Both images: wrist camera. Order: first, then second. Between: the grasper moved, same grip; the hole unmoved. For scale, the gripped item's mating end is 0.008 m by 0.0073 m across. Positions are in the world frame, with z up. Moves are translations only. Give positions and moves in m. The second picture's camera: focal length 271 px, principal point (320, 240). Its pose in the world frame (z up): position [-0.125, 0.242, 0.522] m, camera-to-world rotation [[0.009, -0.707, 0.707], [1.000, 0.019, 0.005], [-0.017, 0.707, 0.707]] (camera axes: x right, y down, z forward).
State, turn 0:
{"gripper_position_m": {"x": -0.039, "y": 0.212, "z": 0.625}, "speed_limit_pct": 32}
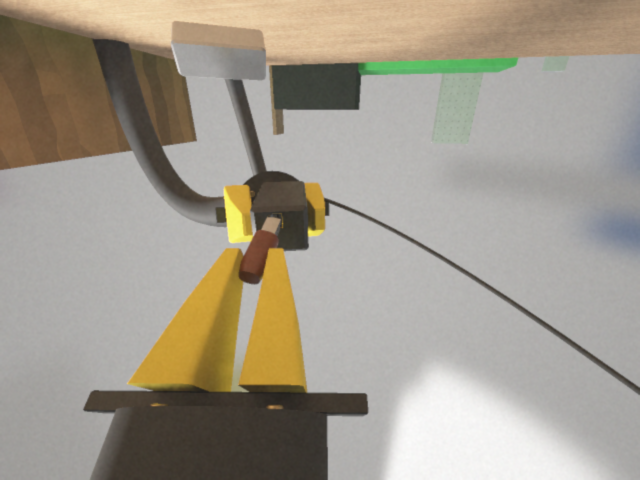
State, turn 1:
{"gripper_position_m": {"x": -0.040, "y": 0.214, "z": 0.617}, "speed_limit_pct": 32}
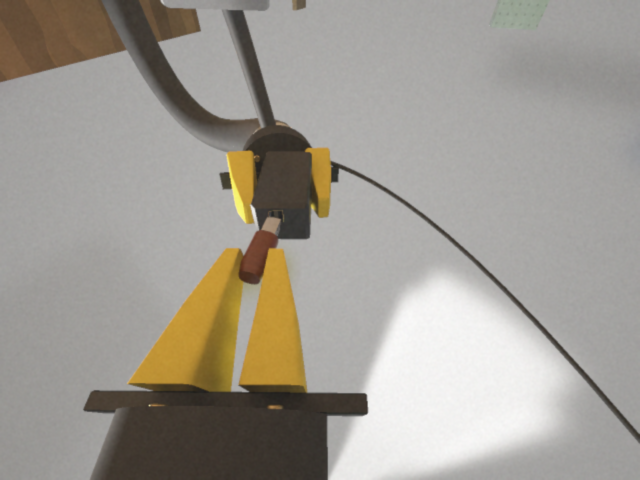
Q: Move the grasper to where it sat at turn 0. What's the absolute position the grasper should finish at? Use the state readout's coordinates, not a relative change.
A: {"x": -0.039, "y": 0.212, "z": 0.625}
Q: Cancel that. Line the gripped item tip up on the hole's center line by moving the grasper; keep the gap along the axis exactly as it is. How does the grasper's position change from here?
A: {"x": 0.000, "y": 0.000, "z": 0.002}
